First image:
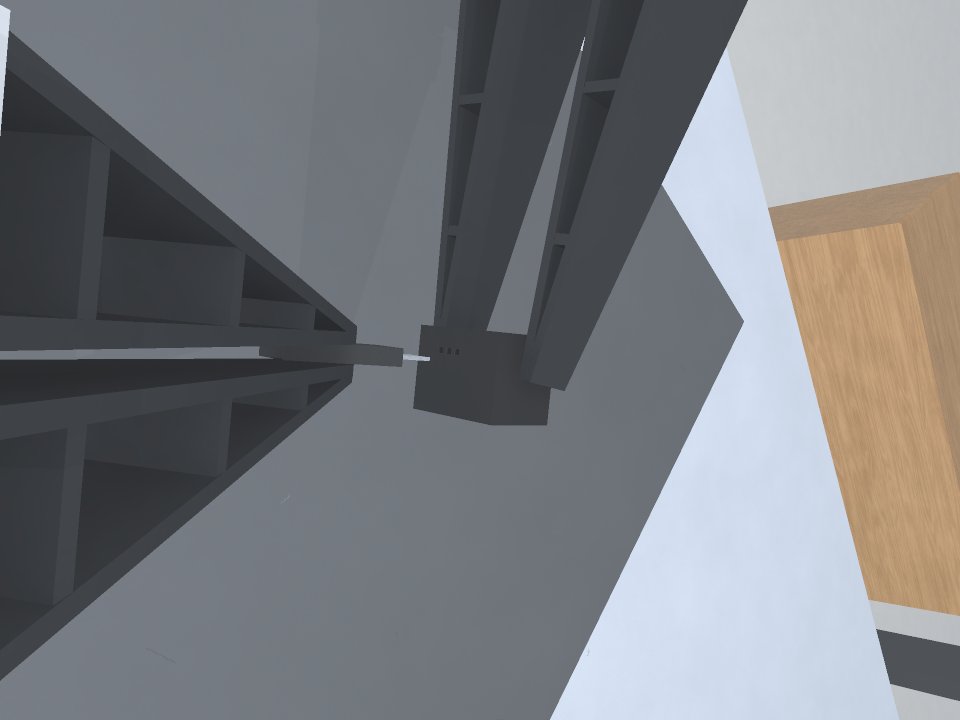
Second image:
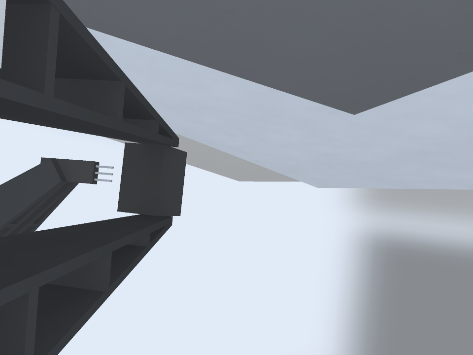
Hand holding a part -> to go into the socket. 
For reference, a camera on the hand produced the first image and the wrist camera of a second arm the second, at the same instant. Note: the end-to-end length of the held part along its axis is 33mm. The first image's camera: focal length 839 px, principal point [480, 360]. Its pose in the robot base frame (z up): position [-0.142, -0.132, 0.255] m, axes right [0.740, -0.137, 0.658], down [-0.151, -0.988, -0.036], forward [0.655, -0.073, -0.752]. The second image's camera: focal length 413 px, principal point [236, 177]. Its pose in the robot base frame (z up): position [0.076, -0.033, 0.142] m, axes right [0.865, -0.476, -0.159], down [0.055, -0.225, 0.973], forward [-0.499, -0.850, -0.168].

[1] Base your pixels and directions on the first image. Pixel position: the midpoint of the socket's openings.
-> [448, 351]
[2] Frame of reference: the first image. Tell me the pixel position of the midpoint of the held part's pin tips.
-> [420, 357]
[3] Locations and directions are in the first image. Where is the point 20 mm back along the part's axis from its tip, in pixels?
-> [334, 351]
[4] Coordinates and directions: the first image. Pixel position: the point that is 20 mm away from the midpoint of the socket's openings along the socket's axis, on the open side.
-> [368, 344]
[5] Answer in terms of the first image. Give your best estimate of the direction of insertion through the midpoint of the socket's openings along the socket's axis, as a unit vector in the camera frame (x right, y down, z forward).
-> [0.73, 0.05, 0.68]
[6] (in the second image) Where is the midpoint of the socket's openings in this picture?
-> [129, 171]
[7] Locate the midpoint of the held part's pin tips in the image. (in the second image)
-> [112, 174]
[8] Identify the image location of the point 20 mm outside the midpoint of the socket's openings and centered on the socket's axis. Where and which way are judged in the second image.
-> [84, 167]
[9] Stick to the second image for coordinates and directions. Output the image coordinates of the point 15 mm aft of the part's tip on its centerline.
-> [79, 171]
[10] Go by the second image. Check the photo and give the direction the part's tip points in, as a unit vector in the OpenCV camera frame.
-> [0.95, 0.07, -0.31]
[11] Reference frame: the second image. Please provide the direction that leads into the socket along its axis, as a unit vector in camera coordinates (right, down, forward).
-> [0.95, 0.07, -0.31]
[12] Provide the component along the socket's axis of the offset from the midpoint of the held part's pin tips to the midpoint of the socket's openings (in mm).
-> 8.4
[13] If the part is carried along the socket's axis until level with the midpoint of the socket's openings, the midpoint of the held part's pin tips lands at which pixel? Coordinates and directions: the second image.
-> [131, 175]
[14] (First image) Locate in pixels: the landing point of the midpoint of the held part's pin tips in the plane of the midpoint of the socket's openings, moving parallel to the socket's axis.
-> [452, 360]
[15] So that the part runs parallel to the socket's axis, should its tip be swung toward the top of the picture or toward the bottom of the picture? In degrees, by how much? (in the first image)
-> 0 deg
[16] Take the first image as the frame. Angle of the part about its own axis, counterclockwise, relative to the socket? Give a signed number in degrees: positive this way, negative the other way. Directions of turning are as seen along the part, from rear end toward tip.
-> 0
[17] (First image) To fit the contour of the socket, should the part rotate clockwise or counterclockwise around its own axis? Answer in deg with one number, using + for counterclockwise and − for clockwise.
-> 0
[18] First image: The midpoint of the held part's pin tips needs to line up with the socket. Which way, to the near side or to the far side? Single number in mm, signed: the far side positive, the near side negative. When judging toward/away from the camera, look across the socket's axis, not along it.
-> 1.4
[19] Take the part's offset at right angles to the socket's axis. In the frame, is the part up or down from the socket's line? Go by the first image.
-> It's down from the line in the frame.
